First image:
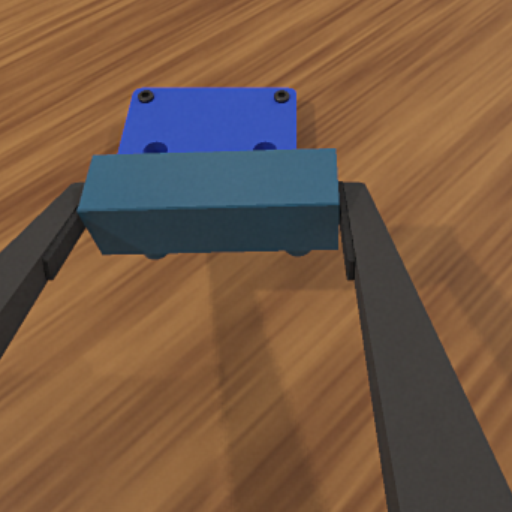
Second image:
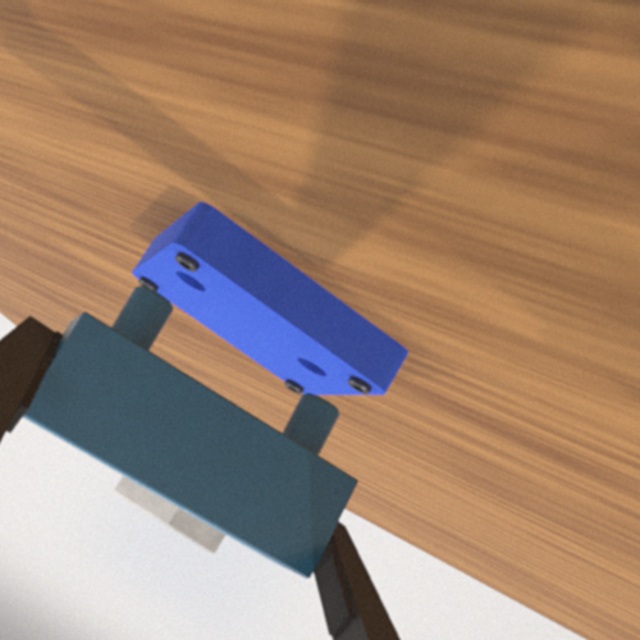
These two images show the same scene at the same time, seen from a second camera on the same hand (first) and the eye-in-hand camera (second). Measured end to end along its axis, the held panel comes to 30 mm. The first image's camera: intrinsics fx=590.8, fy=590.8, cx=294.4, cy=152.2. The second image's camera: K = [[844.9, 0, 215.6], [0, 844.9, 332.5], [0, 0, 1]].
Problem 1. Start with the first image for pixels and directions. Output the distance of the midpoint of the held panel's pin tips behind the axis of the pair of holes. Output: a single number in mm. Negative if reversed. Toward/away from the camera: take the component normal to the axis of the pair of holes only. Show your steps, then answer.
The first image: leading end at (227, 246), pair of holes at (210, 151)
The second image: leading end at (241, 350), pair of holes at (252, 325)
Let g be the gap along the axis, d the offset away from the first image's camera, and s the offset to the right in the first image
s ≈ 0.5 mm
In the first image it looks -25.9 mm out along the axis: 0.66 g + 0.75 d = -25.9
In the second image it looks 5.1 mm out along the axis: 0.97 g + 0.25 d - 0.01 s = 5.1
Solving: g = 18.3 mm, d = -50.7 mm
So: -50.7
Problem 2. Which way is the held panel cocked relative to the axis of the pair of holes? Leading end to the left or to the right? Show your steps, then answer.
Leading end at (227, 246)
30 mm back along its center line: (210, 179)
If it were straight, that would be at (216, 177)
The difference has a component of 6.0 px to the left
At about 4.4 px/mm, that's 6.0 / 4.4 = 1.4 mm
Its rear end leans asin(1.4 / 30) = 3° that way, so its leading end points to the right
So: Right
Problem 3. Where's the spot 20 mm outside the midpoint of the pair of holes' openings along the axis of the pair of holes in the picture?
(203, 110)
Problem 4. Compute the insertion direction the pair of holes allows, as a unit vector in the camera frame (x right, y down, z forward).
[0.00, 0.64, 0.76]
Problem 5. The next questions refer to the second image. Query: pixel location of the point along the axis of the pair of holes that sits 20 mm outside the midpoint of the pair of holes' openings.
(210, 392)
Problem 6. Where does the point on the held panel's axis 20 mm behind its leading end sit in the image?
(188, 444)
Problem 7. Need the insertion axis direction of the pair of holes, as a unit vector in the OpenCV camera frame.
[0.52, -0.82, 0.22]
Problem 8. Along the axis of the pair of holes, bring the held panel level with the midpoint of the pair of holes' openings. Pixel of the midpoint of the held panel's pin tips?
(289, 272)
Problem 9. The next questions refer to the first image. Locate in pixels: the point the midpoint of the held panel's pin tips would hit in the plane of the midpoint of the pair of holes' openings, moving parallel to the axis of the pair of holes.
(233, 278)
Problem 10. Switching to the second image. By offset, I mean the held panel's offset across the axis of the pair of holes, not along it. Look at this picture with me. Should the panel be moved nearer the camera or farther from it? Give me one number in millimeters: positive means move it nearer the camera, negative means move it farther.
-50.1 mm
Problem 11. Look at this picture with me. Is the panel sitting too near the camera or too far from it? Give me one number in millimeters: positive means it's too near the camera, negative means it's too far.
+50.1 mm
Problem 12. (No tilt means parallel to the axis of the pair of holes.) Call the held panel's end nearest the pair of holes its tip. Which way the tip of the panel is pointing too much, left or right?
It points too much to the left.
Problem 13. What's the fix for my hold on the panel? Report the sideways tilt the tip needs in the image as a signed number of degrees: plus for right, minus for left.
3°
